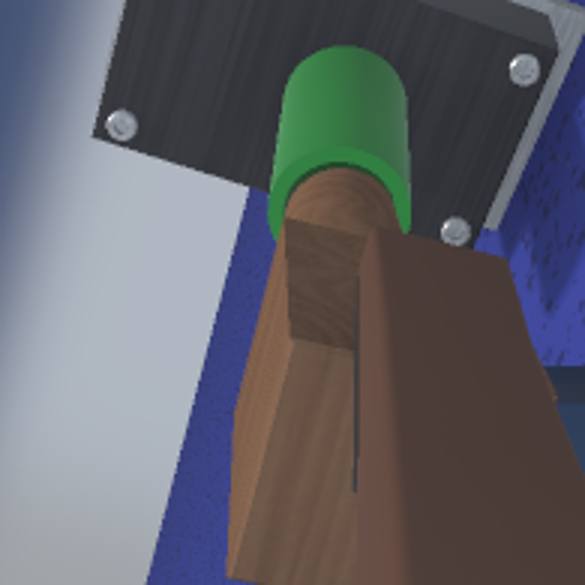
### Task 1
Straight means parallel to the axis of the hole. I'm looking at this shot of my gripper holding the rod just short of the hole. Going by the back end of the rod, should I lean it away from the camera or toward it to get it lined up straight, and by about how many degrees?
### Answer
Away from the camera, 11°
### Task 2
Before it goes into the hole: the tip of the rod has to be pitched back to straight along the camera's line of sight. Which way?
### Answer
Toward the lens
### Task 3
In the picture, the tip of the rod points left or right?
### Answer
left
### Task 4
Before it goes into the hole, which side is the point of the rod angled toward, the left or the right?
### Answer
It's angled toward the left.
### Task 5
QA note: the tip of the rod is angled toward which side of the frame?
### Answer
Left
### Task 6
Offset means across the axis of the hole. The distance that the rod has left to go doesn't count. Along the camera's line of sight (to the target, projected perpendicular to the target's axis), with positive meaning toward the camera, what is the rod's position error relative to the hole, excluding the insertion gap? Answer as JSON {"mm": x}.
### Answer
{"mm": 7.9}
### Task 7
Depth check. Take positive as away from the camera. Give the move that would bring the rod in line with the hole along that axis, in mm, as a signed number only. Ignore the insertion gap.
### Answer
+7.9
